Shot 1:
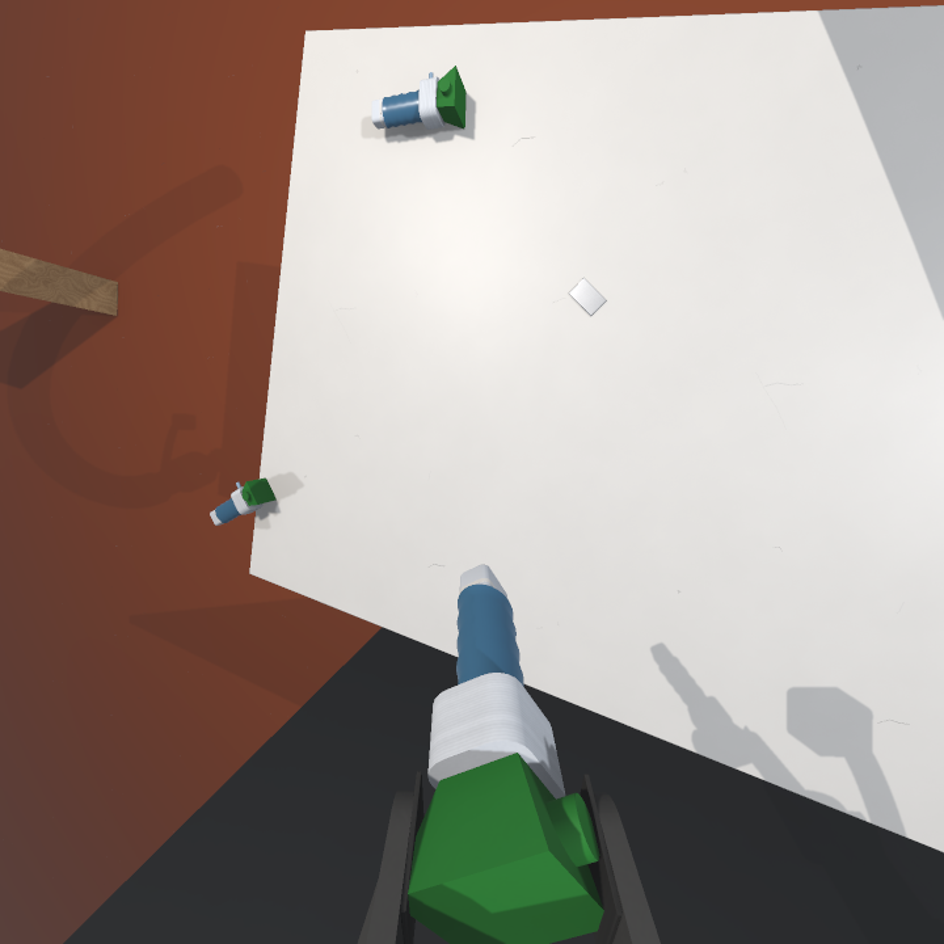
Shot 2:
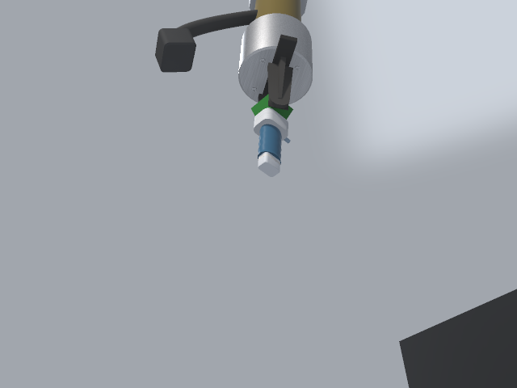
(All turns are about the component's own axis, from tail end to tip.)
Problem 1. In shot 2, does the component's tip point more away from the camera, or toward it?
Toward
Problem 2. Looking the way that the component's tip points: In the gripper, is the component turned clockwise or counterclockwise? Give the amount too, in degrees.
30° counterclockwise
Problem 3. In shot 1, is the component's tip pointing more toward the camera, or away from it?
Away
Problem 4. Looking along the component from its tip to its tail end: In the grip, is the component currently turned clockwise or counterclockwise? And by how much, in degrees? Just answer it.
30° clockwise
